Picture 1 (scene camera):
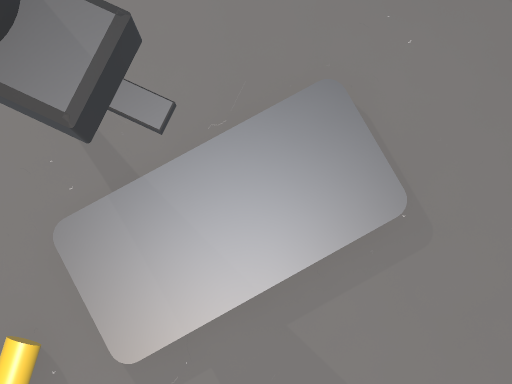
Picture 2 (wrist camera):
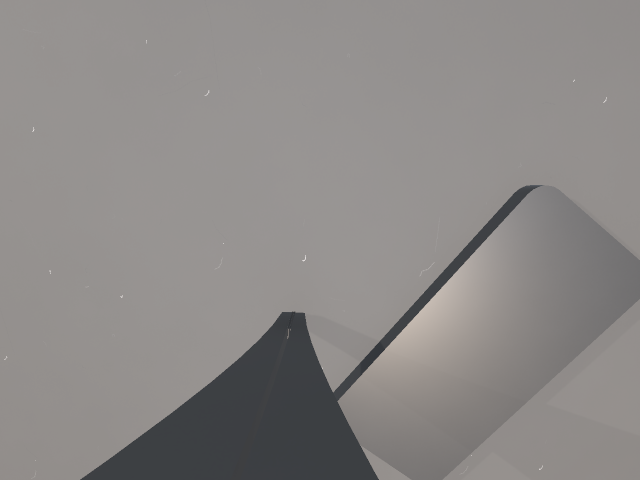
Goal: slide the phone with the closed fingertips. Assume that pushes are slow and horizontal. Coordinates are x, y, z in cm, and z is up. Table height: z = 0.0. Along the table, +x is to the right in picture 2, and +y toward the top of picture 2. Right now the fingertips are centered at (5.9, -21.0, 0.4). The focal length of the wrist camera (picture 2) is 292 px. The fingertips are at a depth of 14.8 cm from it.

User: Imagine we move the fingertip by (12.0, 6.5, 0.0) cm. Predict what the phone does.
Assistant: It slides, and turns clockwise by about 10° (seen from above).

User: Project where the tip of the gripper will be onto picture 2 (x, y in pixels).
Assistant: (557, 185)

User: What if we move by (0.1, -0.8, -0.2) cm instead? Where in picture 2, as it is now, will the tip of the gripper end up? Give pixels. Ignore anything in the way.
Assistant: (297, 329)
